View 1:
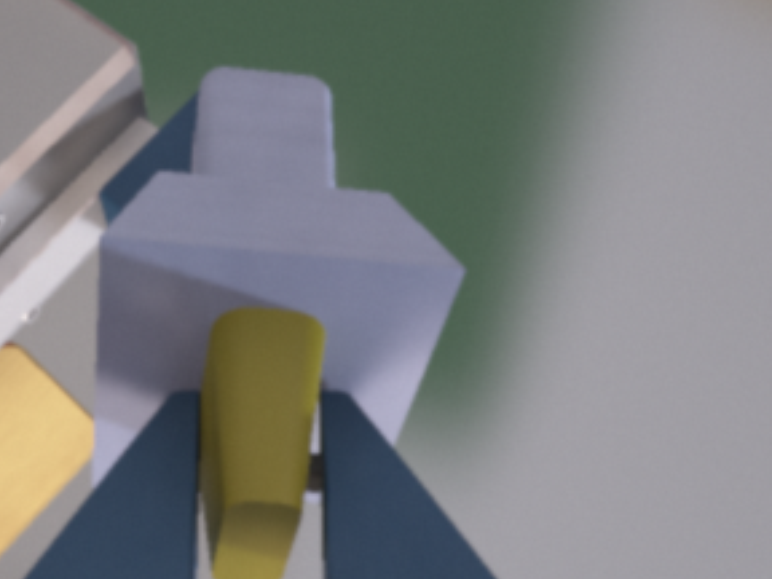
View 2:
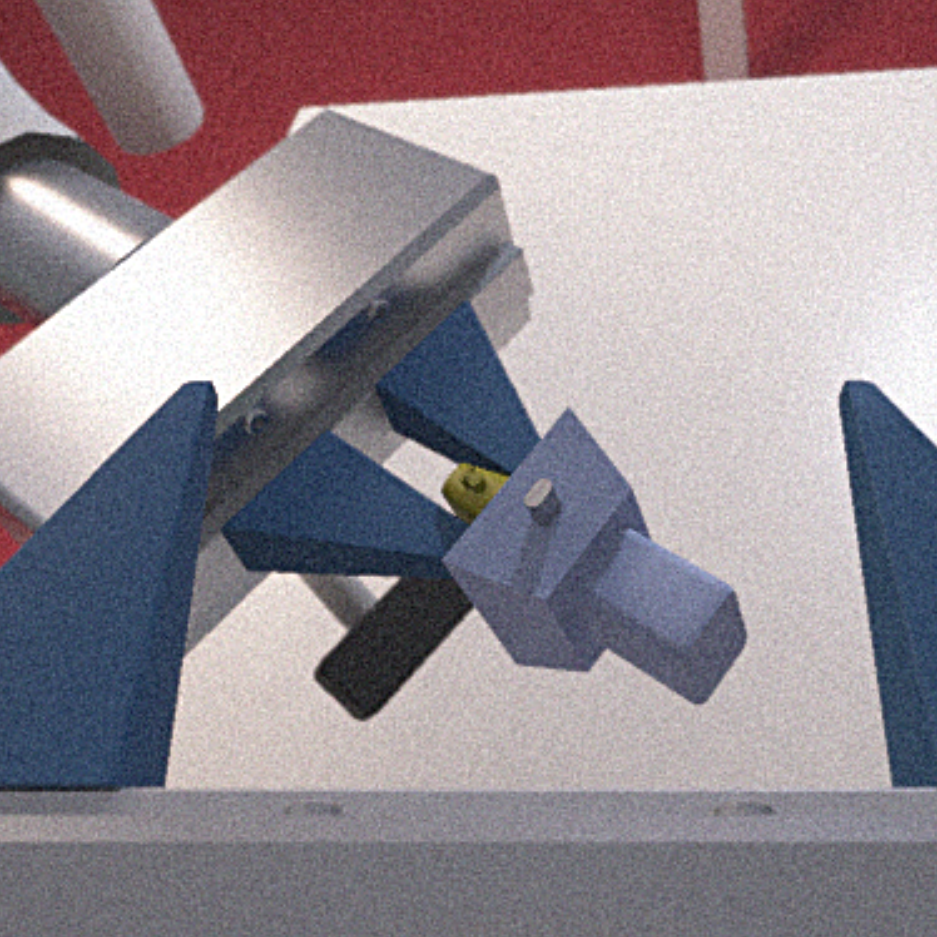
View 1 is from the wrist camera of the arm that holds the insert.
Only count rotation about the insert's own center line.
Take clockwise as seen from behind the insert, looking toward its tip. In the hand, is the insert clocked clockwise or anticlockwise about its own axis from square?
Clockwise
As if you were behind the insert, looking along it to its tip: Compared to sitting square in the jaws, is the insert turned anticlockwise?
No
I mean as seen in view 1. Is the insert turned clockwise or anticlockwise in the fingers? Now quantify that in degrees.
Clockwise, 8 degrees
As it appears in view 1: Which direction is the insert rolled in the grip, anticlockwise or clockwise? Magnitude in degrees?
Clockwise, 8 degrees
